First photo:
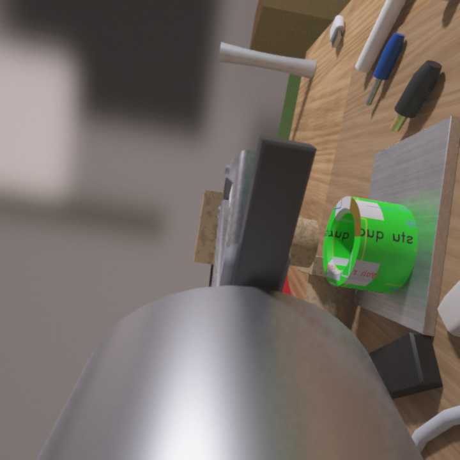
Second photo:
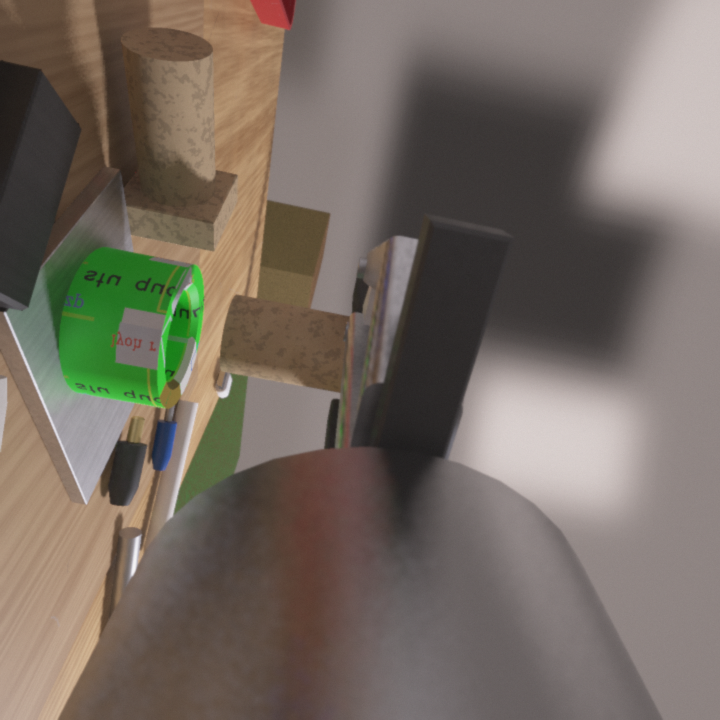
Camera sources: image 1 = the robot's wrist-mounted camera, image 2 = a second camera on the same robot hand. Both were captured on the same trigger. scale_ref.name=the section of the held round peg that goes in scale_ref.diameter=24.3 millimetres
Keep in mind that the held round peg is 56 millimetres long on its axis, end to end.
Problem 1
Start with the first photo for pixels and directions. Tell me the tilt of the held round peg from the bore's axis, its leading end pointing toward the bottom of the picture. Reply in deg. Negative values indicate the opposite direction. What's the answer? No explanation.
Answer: 0.0

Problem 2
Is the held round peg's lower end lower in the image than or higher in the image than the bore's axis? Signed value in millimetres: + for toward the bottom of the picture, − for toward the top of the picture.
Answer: +3.8

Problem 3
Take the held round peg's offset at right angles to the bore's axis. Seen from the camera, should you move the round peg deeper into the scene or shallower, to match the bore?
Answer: Shallower

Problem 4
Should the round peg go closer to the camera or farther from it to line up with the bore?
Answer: Closer

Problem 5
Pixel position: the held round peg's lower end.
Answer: (310, 244)

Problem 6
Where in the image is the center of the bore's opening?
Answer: (339, 240)

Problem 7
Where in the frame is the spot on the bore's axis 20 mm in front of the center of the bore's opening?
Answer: (300, 234)

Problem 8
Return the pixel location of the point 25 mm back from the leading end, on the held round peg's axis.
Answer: (261, 236)

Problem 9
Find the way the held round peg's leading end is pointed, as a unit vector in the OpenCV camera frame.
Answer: [0.99, 0.15, 0.06]

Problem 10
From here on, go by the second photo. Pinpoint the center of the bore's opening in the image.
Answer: (183, 336)

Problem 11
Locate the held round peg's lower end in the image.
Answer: (230, 332)

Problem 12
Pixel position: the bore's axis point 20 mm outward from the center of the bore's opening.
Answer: (247, 348)

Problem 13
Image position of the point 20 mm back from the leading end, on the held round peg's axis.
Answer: (293, 344)

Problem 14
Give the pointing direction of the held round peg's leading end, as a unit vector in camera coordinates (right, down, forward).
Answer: [-0.98, -0.18, -0.08]

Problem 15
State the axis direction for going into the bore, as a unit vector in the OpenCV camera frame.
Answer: [-0.98, -0.18, -0.08]

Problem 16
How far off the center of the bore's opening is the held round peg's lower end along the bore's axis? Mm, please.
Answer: 14.0 mm

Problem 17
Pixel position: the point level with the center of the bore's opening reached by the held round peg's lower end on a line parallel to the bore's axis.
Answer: (184, 324)

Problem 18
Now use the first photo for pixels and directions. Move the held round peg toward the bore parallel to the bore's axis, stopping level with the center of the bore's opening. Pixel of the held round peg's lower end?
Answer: (337, 248)

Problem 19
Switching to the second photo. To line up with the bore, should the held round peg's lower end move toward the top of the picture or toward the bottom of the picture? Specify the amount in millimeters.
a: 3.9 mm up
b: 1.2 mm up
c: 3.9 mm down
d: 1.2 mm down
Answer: c
